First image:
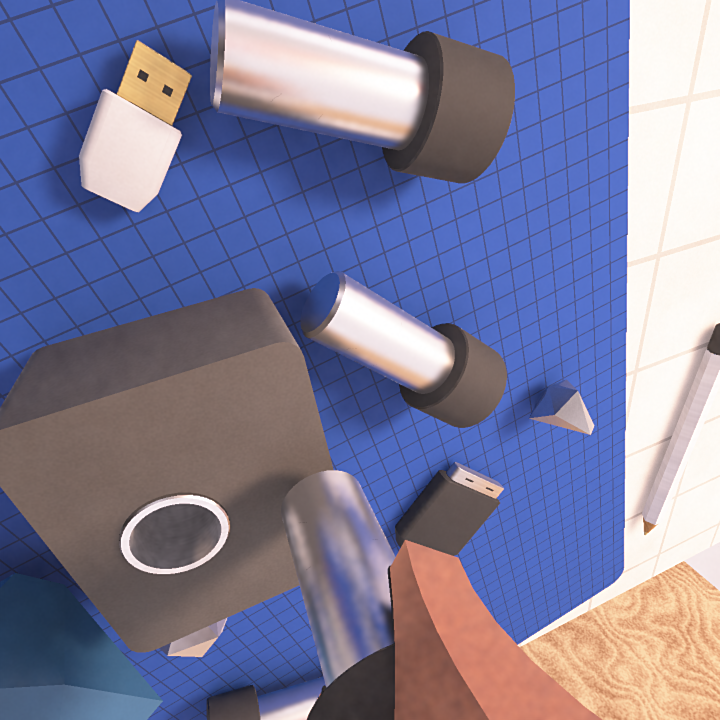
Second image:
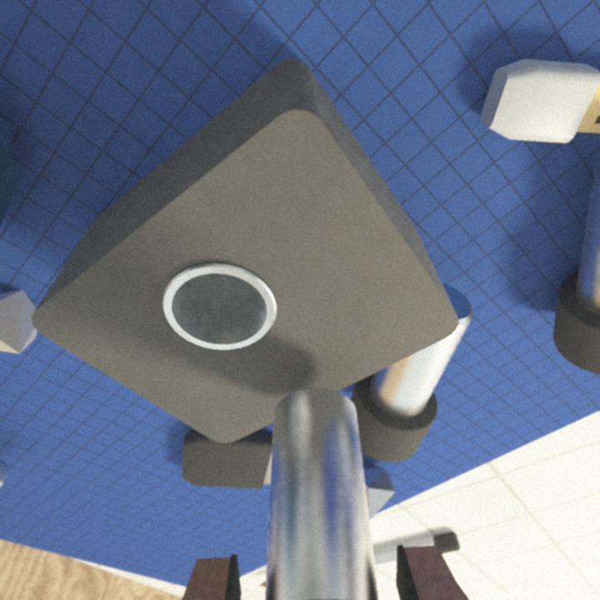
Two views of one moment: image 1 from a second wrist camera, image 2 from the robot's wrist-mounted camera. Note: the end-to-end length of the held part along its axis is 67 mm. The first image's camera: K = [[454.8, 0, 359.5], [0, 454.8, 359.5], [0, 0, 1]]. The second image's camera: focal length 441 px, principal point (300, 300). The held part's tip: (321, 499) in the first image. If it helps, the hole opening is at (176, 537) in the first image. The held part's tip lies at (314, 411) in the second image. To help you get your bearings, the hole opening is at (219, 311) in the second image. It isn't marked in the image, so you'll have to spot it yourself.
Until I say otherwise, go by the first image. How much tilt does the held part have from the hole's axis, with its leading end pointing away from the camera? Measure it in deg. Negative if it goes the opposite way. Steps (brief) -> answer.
If it were straight, the held part would be seen about 46° from end-on
It's seen about 47° from end-on
Its tail end leans 47 - 46 = 1° farther from the camera, so its leading end points closer to the camera
Final answer: -1
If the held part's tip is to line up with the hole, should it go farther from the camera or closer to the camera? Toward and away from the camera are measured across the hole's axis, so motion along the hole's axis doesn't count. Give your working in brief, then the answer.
The first image: leading end at (321, 499), hole at (176, 537)
The second image: leading end at (314, 411), hole at (219, 311)
Let g be the gap along the axis, d the offset away from the first image's camera, and s the offset to the right in the first image
s ≈ 35.7 mm
In the first image it looks -3.5 mm out along the axis: 0.71 g + 0.69 d - 0.14 s = -3.5
In the second image it looks 27.7 mm across the axis (right is positive): -0.74 d + 0.67 s = 27.7
Solving: g = 7.1 mm, d = -5.1 mm
Final answer: farther
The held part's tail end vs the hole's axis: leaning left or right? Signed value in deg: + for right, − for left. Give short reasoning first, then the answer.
Leading end at (321, 499)
30 mm back along its center line: (361, 606)
If it were straight, that would be at (363, 603)
The difference has a component of 2.6 px left
At about 5.01 px/mm, that's 2.6 / 5.01 = 0.5 mm
Its tail end leans asin(0.5 / 30) = 1° that way, so its leading end points right
Final answer: -1
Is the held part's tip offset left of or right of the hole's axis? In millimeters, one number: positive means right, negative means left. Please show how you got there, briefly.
Leading end at (321, 499), hole at (176, 537)
Gap along the axis ≈ 6.9 mm
Pushed straight in, it lands at (313, 482)
Its miss has a component of 145.6 px right
Scale that way ≈ 4.07 px/mm
Offset = 145.6 / 4.07 = 35.8 mm
Final answer: 35.8
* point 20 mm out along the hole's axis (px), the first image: (178, 608)
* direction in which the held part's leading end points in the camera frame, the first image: [-0.34, -0.46, 0.82]
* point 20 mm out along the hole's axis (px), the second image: (209, 379)
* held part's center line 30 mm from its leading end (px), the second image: (319, 532)
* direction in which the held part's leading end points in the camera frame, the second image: [0.00, -0.64, 0.77]
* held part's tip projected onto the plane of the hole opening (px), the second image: (313, 389)
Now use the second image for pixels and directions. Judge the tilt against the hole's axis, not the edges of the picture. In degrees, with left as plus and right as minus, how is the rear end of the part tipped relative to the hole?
+2°
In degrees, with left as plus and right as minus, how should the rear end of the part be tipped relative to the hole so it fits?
-2°
